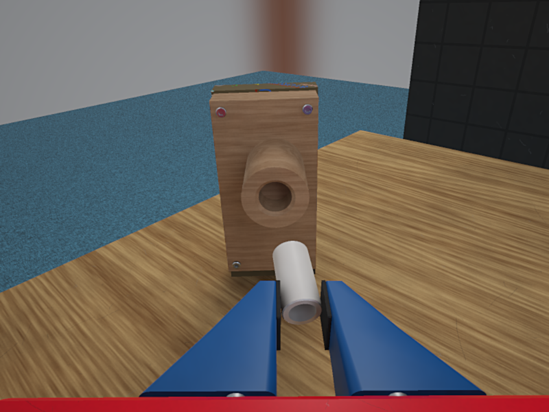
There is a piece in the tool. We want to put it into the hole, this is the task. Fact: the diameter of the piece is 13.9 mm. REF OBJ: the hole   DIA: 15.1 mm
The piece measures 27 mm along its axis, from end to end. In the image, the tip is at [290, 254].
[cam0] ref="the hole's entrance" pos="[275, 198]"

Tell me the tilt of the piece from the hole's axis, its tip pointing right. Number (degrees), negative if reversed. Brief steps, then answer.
Tip at [290, 254]
20 mm back along its center line: [298, 295]
If it were straight, that would be at [292, 288]
The difference has a component of 6.2 px right
At about 2.89 px/mm, that's 6.2 / 2.89 = 2.1 mm
Its rear end leans asin(2.1 / 20) = 6° that way, so its tip points left
So: -6
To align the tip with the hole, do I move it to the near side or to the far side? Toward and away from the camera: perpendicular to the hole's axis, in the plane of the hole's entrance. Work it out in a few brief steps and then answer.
Tip at [290, 254], hole at [275, 198]
Gap along the axis ≈ 29.7 mm
Pushed straight in, it lands at [287, 216]
Its miss has a component of 17.9 px to the far side
Scale that way ≈ 1.95 px/mm
Offset = 17.9 / 1.95 = 9.2 mm
So: Near side
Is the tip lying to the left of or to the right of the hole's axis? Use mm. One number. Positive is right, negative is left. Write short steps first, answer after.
Tip at [290, 254], hole at [275, 198]
Gap along the axis ≈ 29.7 mm
Pushed straight in, it lands at [287, 216]
Its miss has a component of 12.1 px right
Scale that way ≈ 2.21 px/mm
Offset = 12.1 / 2.21 = 5.5 mm
So: 5.5
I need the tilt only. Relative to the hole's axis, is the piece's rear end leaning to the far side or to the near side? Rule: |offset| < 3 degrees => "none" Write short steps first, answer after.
Tip at [290, 254]
20 mm back along its center line: [298, 295]
If it were straight, that would be at [292, 288]
The difference has a component of 8.1 px to the far side
At about 2.25 px/mm, that's 8.1 / 2.25 = 3.6 mm
Its rear end leans asin(3.6 / 20) = 10° that way, so its tip points to the near side
So: Far side
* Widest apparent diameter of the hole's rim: 34 px
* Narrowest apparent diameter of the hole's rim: 30 px
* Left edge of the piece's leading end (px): [272, 256]
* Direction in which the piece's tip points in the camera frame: [-0.12, -0.61, 0.78]
